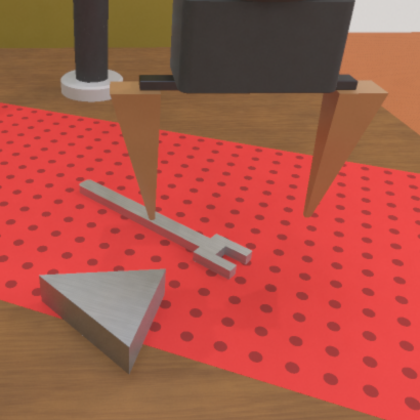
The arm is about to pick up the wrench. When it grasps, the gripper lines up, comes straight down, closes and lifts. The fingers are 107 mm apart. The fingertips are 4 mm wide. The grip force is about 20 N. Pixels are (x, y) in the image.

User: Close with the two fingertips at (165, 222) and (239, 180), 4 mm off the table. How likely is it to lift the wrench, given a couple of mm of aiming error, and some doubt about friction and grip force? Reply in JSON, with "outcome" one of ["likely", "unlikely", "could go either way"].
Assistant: {"outcome": "unlikely"}
